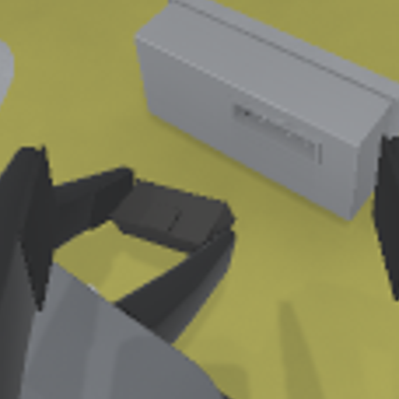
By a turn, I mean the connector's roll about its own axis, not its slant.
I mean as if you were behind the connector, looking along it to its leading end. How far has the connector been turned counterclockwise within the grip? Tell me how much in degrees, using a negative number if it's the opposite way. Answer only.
13
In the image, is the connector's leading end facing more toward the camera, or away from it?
Away
